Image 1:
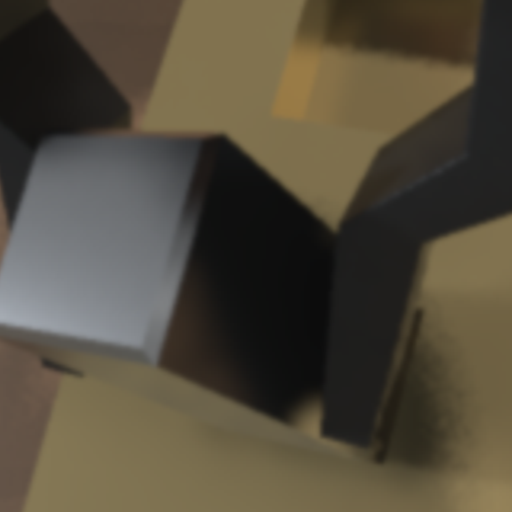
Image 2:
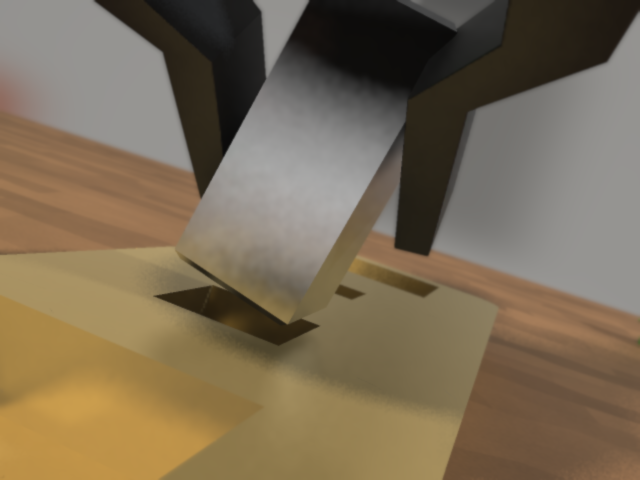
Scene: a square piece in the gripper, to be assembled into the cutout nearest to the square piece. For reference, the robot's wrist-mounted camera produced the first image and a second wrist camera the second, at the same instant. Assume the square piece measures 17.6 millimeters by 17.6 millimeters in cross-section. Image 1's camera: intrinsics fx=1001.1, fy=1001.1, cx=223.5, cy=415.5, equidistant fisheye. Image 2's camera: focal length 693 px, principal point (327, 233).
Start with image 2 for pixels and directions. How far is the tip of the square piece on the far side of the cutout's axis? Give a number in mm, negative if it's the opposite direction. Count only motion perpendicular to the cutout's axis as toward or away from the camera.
0.8

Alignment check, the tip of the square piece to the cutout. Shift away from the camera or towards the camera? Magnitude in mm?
Towards, 0.8 mm

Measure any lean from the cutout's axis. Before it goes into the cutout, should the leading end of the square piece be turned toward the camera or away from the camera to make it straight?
toward

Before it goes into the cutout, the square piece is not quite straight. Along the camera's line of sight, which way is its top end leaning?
Toward the camera

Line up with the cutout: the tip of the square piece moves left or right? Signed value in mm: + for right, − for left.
-0.3
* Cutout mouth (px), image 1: (328, 368)
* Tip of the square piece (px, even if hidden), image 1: (319, 369)
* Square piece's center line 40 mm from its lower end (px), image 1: (98, 238)
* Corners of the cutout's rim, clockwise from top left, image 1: (275, 277), (424, 309), (383, 465), (232, 425)
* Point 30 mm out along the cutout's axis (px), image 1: (255, 294)
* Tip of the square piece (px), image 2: (252, 286)
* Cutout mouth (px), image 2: (242, 311)
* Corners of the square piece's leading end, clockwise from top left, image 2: (180, 258), (229, 253), (316, 310), (280, 325)
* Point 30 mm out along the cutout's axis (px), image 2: (307, 98)
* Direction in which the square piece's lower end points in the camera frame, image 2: [-0.49, 0.86, 0.15]
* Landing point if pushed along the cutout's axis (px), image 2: (244, 311)
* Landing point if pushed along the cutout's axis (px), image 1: (326, 375)

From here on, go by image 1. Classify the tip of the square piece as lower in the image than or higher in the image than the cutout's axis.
Lower

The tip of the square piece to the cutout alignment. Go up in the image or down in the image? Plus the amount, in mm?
Up, 0.8 mm

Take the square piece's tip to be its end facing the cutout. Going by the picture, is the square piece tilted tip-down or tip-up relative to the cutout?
tip-down

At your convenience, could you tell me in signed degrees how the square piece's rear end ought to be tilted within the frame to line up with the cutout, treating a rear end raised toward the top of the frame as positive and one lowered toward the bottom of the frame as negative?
-3.6°
